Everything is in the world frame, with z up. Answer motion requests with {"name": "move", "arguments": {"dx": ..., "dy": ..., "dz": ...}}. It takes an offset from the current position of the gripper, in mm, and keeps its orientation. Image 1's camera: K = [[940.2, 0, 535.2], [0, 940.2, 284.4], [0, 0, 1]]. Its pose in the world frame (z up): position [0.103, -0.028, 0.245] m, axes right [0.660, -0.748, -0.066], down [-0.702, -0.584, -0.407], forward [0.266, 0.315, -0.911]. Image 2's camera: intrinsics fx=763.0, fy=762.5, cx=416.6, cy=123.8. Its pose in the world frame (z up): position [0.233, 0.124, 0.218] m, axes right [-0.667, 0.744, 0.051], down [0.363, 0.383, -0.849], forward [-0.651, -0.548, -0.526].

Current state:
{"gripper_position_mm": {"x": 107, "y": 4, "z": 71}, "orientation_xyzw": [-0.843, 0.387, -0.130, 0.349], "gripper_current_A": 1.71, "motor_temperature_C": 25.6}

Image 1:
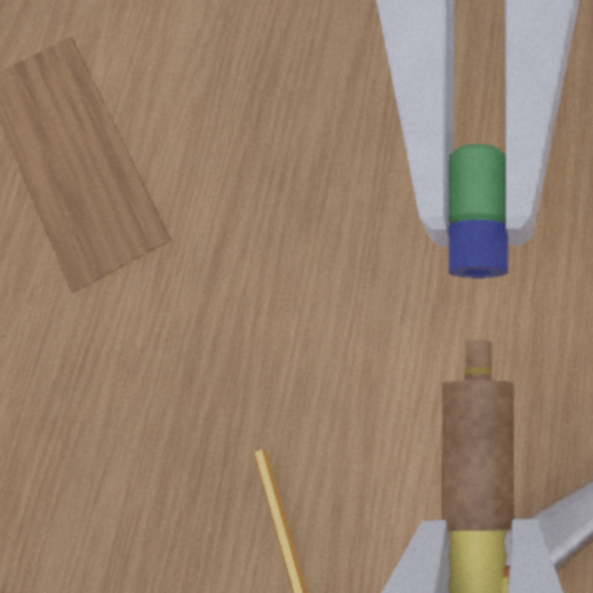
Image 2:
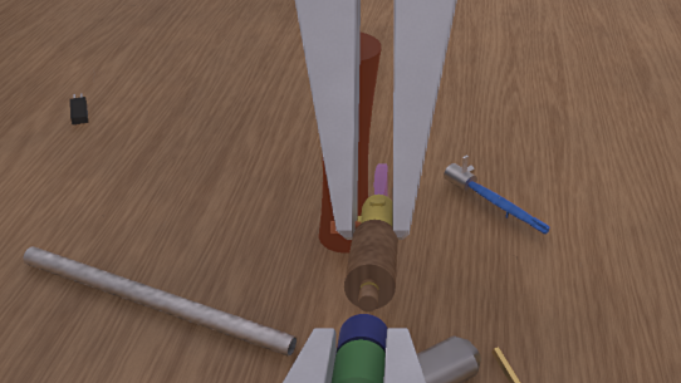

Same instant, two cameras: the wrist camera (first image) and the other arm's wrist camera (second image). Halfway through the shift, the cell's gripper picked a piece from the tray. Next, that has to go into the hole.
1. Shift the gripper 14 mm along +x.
{"name": "move", "arguments": {"dx": 14, "dy": 0, "dz": 0}}
